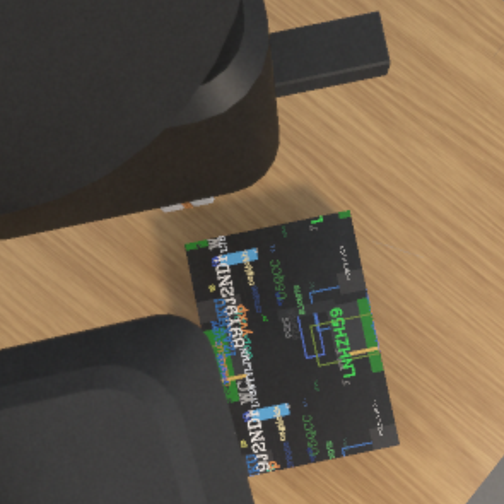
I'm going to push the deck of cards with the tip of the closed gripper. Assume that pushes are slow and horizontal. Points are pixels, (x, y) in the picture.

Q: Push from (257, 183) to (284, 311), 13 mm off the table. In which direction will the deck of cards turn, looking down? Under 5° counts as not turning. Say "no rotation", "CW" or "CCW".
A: no rotation
